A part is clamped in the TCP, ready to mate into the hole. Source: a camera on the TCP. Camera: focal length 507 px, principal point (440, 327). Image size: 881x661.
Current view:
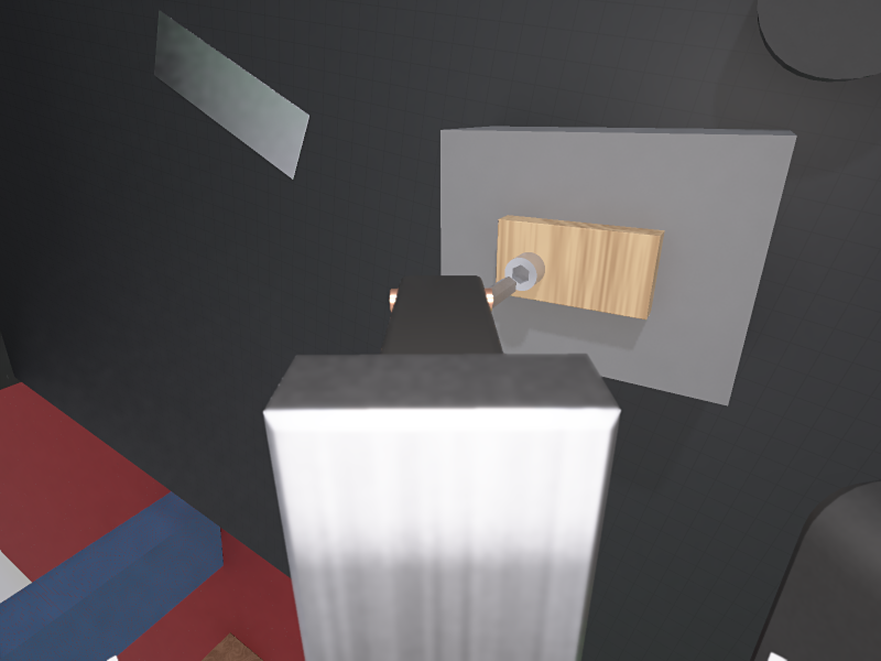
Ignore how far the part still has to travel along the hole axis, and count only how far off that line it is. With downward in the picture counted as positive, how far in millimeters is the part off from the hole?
+2 mm
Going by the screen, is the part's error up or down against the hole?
The error is down on the screen.
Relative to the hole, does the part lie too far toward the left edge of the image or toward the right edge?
It lies too far toward the left edge.
